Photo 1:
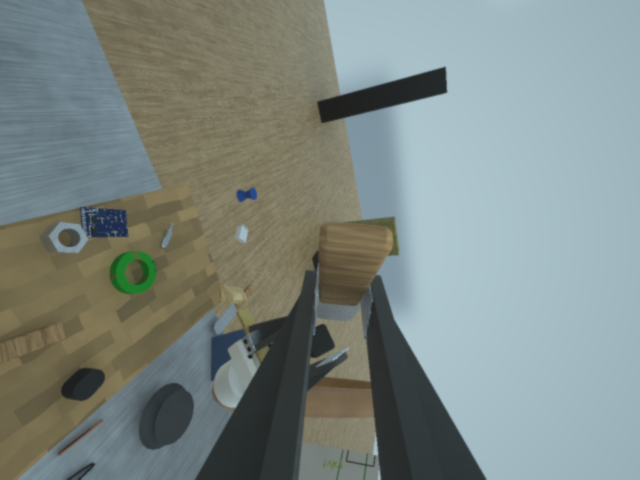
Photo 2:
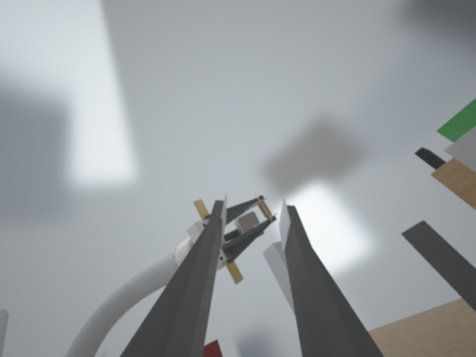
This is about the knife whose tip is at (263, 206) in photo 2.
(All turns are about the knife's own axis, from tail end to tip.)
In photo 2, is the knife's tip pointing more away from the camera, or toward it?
Toward
